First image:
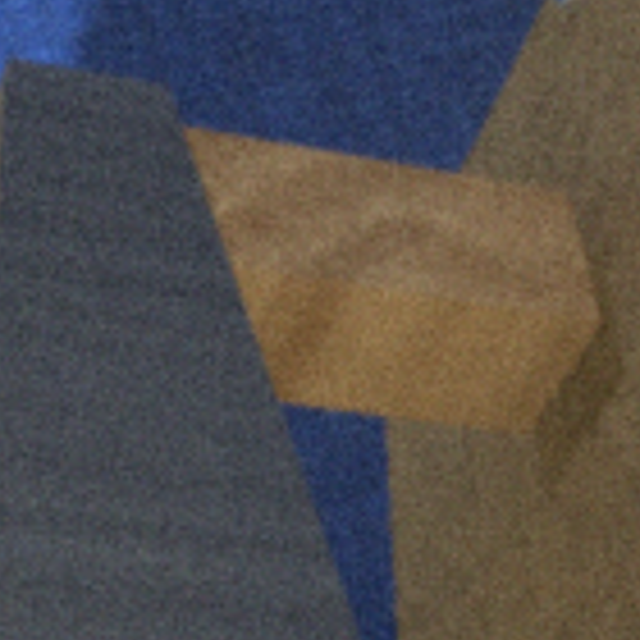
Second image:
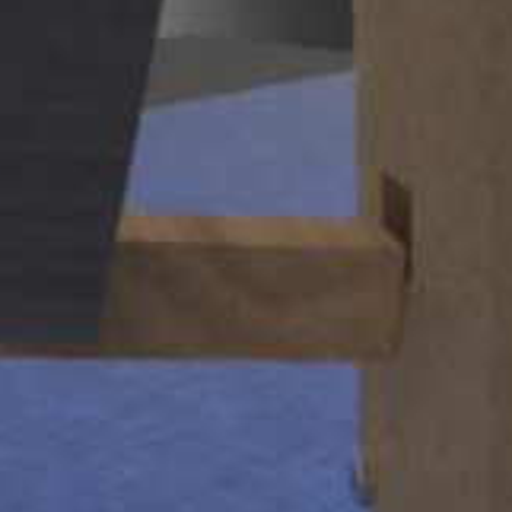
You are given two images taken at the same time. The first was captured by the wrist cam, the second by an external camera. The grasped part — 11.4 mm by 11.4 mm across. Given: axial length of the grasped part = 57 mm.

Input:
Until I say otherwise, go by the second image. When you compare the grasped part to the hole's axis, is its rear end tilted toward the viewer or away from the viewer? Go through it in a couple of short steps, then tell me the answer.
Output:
If it were straight, the grasped part would be seen about 76° from end-on
It's seen about 75° from end-on
Its rear end leans 76 - 75 = 1° toward the viewer, so its tip points away from the viewer
=> Toward
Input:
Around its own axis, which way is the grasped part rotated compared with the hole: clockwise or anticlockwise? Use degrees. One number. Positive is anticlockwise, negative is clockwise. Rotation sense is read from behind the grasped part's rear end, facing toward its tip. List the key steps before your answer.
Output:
Across its tip, its midline runs from [384, 340] to [395, 239]
Matched to the hole, that would run from [385, 340] to [394, 238]
So it's rolled about 2° clockwise
=> -2
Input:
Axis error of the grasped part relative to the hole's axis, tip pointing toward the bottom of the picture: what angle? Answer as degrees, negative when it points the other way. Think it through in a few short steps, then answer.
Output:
Tip at [389, 290]
20 mm back along its center line: [187, 284]
If it were straight, that would be at [186, 304]
The difference has a component of 20.0 px toward the top of the picture
At about 10.5 px/mm, that's 20.0 / 10.5 = 1.9 mm
Its rear end leans asin(1.9 / 20) = 5° that way, so its tip points toward the bottom of the picture
=> +5
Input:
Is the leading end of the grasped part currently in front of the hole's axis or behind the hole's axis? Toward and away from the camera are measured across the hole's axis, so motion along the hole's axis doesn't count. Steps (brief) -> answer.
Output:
The second image: tip at [389, 290], hole at [396, 239]
The first image: tip at [555, 314], hole at [573, 372]
Let g be the gap along the axis, d the offset away from the second image's camera, and s the offset downward in the second image
s ≈ 4.9 mm
In the second image it looks 1.0 mm out along the axis: 0.97 g + 0.24 d = 1.0
In the first image it looks -3.5 mm across the axis (down is positive): -0.88 d - 0.48 s = -3.5
Solving: g = 0.7 mm, d = 1.3 mm
=> Behind
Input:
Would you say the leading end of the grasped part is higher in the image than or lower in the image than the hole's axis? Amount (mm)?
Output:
4.9 mm lower
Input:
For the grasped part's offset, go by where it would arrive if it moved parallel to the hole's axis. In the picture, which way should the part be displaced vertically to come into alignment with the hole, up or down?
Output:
Up
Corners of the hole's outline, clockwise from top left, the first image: [599, 245], [625, 378], [544, 500], [526, 367]
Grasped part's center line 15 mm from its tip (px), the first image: [344, 282]
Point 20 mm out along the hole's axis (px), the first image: [279, 307]
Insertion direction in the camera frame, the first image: [0.97, 0.25, 0.07]
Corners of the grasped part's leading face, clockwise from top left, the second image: [382, 225], [408, 253], [397, 356], [371, 324]
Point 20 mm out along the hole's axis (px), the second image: [192, 253]
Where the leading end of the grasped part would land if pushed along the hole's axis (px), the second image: [396, 289]
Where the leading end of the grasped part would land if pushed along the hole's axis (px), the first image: [564, 316]
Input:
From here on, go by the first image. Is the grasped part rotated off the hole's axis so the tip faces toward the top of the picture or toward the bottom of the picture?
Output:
Up
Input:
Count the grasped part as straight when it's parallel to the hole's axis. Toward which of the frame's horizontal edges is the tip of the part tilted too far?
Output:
Toward the top edge
